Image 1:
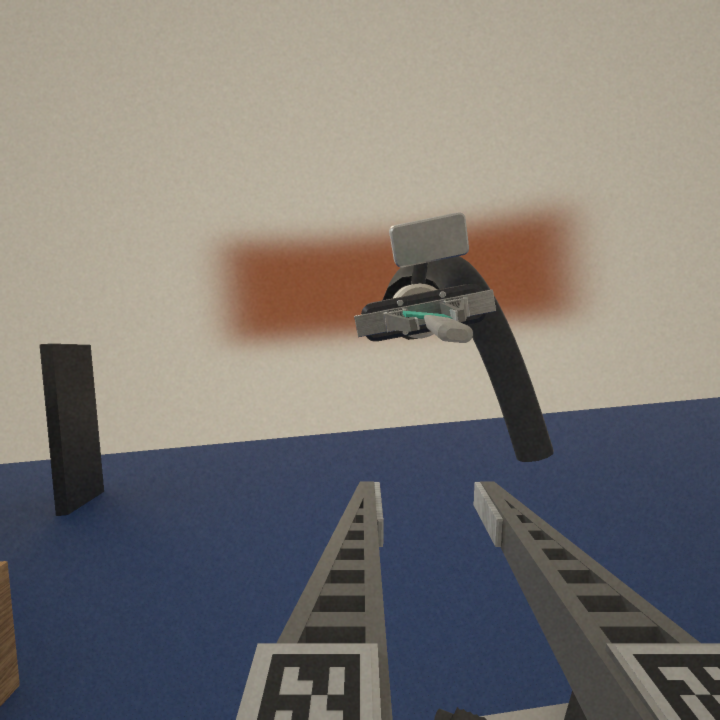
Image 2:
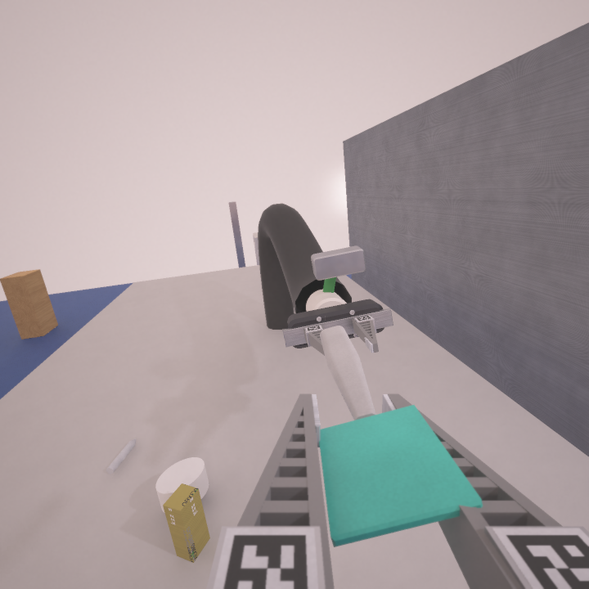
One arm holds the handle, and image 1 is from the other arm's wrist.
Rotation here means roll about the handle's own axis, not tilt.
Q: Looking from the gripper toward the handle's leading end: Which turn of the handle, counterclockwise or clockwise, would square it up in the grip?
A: Clockwise
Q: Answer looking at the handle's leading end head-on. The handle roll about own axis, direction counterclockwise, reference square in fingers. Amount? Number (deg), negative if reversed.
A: -15.9
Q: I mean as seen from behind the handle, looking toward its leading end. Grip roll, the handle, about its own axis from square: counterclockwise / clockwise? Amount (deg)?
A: 15.9° counterclockwise
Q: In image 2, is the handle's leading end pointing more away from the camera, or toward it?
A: Away
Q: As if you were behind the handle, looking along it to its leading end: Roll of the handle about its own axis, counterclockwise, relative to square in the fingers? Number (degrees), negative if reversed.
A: 15.9
